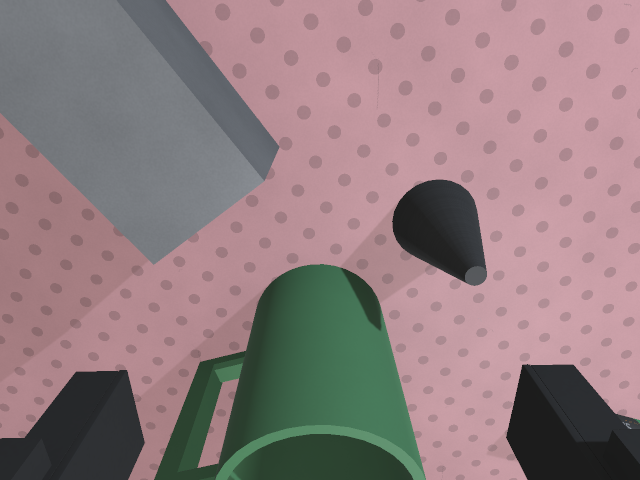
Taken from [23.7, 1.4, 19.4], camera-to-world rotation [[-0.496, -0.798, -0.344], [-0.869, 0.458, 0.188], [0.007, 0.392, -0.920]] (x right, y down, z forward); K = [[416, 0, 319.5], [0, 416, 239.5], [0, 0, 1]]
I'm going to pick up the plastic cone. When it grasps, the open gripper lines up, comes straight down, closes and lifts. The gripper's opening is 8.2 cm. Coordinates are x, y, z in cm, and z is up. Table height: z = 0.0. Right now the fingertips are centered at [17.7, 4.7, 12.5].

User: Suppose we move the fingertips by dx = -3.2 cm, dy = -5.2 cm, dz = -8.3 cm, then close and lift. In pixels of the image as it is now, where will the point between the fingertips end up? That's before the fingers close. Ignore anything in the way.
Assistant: [471, 252]

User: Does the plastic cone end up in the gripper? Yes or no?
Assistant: Yes

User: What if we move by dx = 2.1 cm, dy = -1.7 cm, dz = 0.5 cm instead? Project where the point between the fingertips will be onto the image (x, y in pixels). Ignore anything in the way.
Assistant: [350, 311]

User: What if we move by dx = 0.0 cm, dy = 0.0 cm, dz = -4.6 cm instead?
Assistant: [322, 296]
